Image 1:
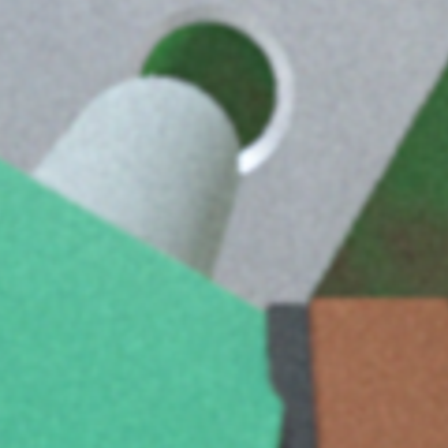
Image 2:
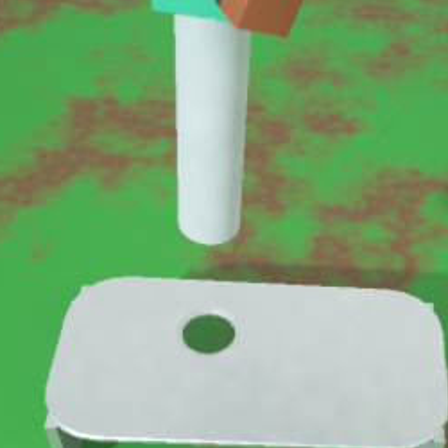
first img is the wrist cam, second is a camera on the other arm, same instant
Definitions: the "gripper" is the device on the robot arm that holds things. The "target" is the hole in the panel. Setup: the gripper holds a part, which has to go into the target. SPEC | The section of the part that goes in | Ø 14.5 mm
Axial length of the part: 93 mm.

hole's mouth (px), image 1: (207, 93)
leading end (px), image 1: (154, 165)
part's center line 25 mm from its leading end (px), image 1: (117, 236)
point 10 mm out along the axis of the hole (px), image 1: (205, 104)
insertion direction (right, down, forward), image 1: [0.02, -0.29, 0.96]
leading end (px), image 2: (209, 223)
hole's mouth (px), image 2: (208, 331)
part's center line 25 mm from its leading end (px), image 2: (211, 138)
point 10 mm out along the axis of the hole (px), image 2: (206, 307)
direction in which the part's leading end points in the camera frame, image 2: [-0.16, 0.60, 0.79]
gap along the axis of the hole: 43 mm
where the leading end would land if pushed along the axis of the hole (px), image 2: (218, 338)
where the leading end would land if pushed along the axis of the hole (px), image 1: (175, 106)
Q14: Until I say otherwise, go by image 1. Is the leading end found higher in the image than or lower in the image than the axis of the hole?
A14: lower
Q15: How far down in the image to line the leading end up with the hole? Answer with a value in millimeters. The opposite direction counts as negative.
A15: -1
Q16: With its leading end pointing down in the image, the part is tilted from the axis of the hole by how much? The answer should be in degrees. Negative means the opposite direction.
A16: -3
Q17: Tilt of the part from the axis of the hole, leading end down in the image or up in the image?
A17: up
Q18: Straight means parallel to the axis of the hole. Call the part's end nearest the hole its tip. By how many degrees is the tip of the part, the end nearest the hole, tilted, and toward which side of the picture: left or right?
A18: 3° to the right
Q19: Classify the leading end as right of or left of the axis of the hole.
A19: left
